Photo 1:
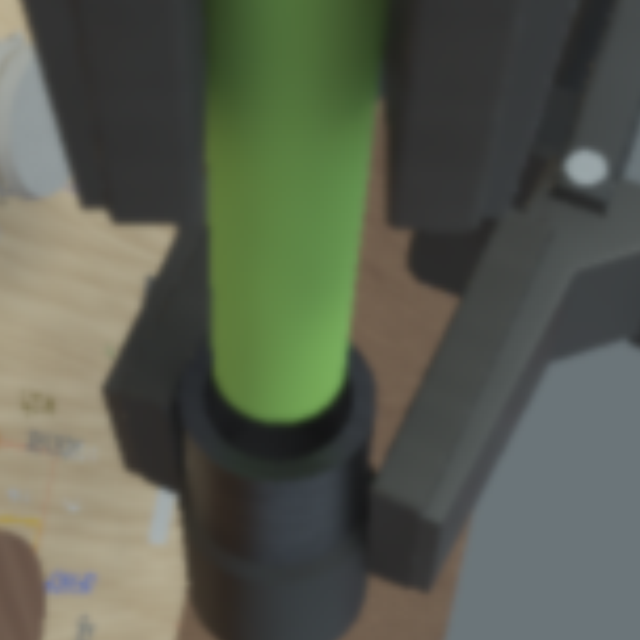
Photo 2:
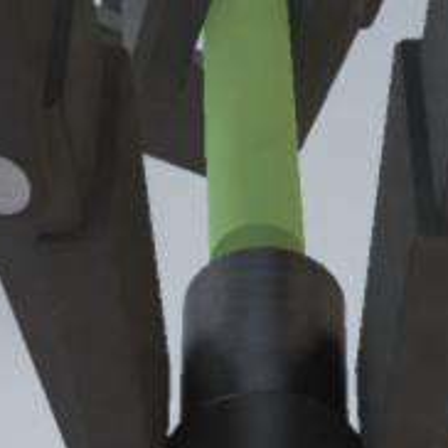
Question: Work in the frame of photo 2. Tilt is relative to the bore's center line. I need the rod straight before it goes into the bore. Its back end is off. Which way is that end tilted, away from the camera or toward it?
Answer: Away from the camera.

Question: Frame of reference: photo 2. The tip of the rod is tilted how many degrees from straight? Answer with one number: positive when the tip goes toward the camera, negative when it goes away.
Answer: +3°

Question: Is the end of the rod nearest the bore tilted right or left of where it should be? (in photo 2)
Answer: right

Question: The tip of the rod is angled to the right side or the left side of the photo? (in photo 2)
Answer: It is angled to the right side.

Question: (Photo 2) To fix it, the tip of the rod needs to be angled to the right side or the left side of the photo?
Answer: It needs to be angled to the left side.

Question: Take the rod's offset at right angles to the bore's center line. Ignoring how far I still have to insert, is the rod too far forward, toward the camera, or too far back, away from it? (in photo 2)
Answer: It's too far back.

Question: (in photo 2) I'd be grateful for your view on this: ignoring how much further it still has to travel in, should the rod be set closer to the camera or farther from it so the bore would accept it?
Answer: closer

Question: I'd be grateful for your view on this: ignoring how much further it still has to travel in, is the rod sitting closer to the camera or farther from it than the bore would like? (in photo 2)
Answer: farther

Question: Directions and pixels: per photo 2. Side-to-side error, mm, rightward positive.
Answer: -0.8 mm

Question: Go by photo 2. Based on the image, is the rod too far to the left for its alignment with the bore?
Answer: Yes

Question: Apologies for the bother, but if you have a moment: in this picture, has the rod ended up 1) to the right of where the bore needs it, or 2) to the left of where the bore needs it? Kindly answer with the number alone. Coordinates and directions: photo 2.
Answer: 2
